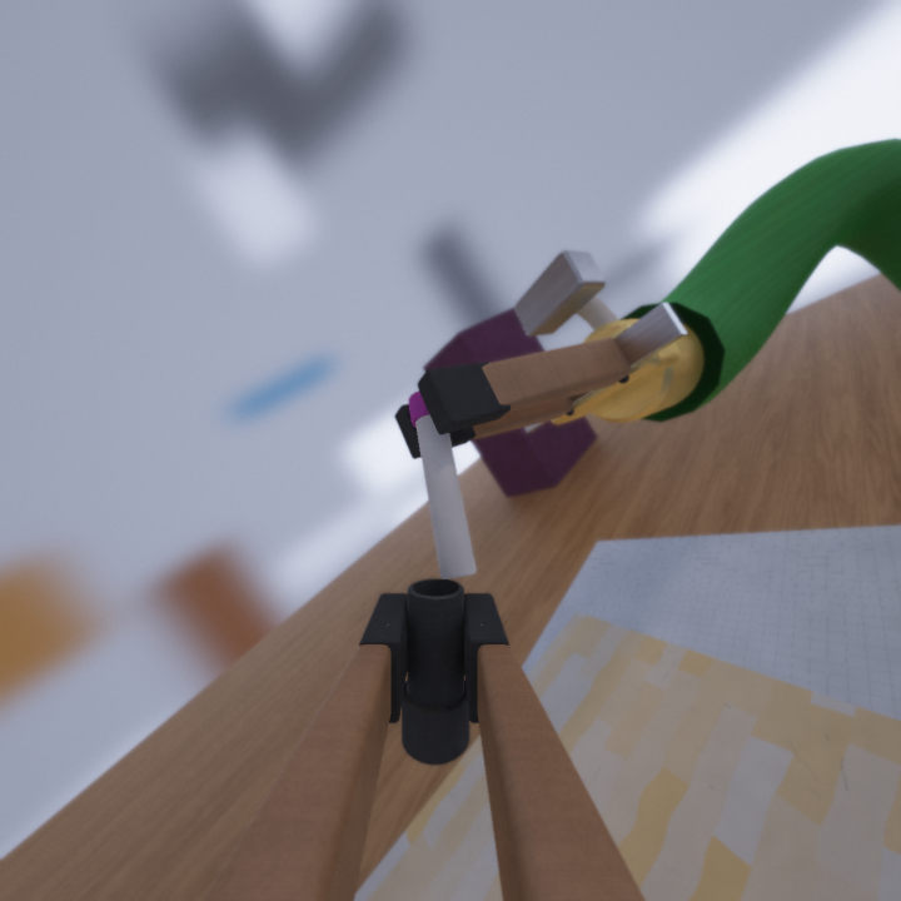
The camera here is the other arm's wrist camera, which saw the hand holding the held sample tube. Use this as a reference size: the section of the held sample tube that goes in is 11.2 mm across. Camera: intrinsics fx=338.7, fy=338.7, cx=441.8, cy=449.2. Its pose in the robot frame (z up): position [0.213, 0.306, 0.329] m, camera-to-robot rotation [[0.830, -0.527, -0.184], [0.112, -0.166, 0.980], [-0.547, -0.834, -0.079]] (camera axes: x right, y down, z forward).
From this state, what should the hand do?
Tilt the held sample tube's rear end 10 deg right and 17 deg closer to the camera, pivoting on its tip. Shift the held sample tube 0.0071 m left and 0.0042 m closer to the camera. Then guide it straight in.

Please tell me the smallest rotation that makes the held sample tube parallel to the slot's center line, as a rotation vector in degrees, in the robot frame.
[12, 12, -10]

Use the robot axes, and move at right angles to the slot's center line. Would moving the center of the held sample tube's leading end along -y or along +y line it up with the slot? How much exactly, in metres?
-y, 0.0048 m
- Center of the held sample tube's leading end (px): (459, 576)
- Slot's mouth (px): (435, 587)
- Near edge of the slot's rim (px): (434, 596)
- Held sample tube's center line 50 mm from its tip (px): (432, 429)
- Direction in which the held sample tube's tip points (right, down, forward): [0.17, 0.93, -0.33]
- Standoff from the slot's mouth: 0.0018 m
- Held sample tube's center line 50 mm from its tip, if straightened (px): (458, 415)
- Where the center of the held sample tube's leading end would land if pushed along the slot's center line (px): (459, 582)
